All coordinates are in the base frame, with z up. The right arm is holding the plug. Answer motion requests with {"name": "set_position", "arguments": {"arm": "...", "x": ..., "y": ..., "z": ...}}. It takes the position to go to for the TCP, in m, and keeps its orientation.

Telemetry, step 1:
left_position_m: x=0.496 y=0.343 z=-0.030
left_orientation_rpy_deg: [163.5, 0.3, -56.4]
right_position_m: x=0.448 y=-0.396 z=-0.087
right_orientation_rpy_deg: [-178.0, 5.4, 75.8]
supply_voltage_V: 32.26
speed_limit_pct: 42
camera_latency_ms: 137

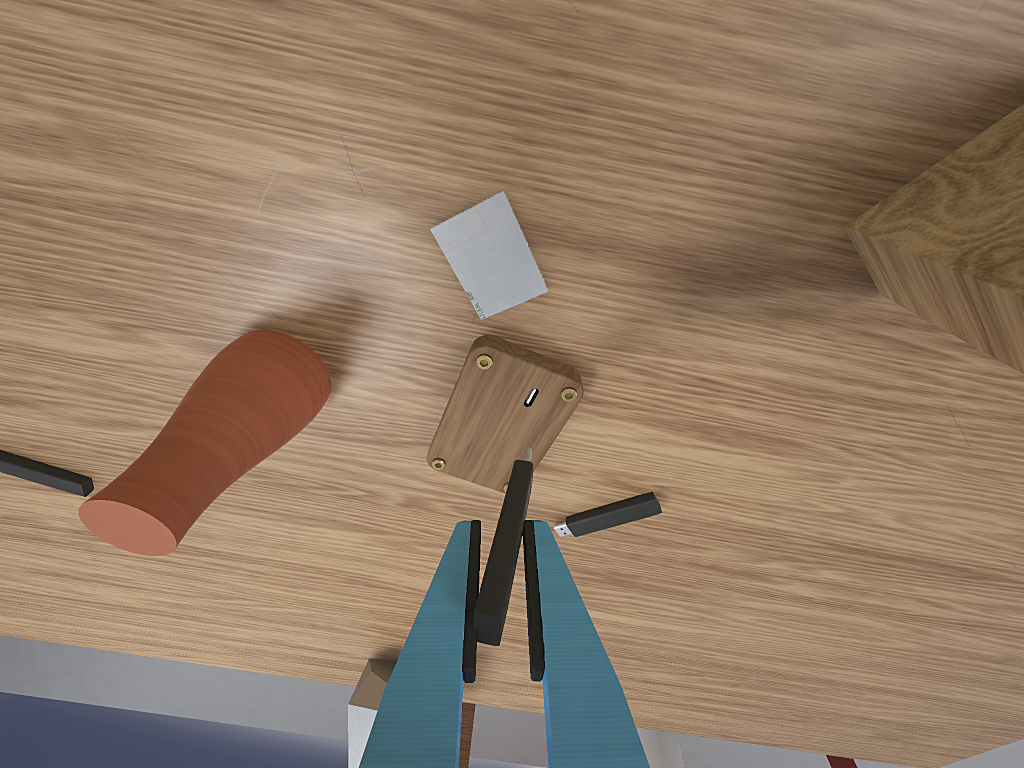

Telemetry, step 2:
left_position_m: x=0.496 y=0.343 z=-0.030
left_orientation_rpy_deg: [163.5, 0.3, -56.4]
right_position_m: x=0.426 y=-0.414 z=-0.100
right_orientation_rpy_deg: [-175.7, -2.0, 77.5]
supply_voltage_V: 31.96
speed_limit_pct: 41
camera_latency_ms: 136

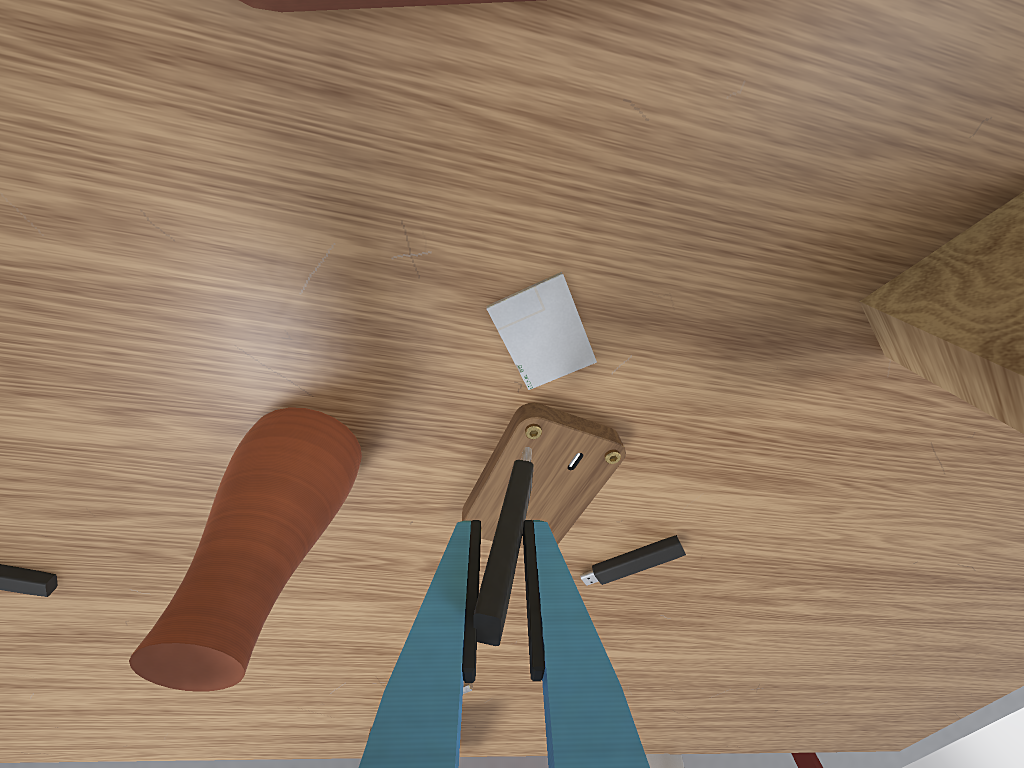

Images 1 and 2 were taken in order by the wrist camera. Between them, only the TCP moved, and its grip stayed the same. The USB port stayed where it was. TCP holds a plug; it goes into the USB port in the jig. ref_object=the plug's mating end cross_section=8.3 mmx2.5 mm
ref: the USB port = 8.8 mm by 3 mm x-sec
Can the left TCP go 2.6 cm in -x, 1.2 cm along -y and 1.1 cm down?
{"name": "set_position", "arguments": {"arm": "left", "x": 0.470, "y": 0.331, "z": -0.041}}
